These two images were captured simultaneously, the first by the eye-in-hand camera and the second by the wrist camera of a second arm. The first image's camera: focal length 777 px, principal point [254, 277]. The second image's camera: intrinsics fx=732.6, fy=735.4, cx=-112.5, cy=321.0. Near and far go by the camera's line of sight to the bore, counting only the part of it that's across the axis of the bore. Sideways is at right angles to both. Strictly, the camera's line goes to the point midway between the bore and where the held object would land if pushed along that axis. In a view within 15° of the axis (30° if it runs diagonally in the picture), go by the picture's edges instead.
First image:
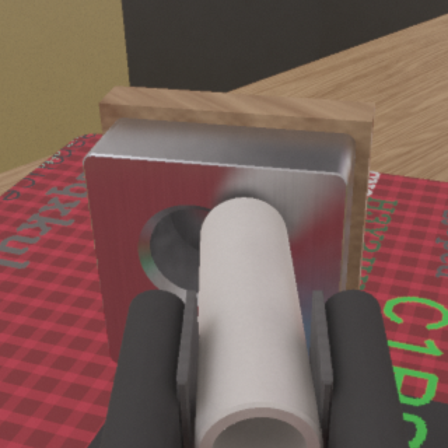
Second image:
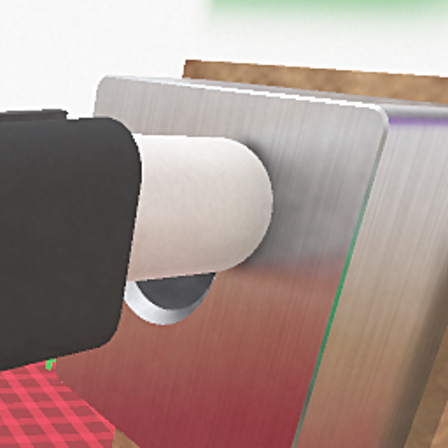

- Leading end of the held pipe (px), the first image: [243, 236]
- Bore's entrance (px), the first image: [195, 257]
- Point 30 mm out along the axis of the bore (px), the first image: [153, 345]
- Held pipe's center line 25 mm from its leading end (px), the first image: [248, 305]
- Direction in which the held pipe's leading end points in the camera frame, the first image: [-0.05, -0.52, 0.85]
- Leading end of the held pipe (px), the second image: [208, 206]
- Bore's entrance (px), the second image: [158, 240]
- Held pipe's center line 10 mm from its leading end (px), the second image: [158, 207]
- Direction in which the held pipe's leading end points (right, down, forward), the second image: [0.85, -0.10, 0.52]
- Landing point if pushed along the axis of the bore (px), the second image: [222, 205]
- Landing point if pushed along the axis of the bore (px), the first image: [246, 231]
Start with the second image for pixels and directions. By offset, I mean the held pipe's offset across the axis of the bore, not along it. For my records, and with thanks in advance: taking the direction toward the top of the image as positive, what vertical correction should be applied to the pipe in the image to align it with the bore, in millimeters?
-5 mm
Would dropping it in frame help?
Yes
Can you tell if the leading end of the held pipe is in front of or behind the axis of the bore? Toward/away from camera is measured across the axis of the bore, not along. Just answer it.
In front
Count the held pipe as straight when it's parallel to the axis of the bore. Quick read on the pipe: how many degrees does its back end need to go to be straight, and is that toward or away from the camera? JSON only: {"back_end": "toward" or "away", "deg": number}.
{"back_end": "away", "deg": 14}
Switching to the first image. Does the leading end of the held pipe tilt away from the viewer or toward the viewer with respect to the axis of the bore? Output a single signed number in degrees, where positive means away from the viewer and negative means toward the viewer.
+7
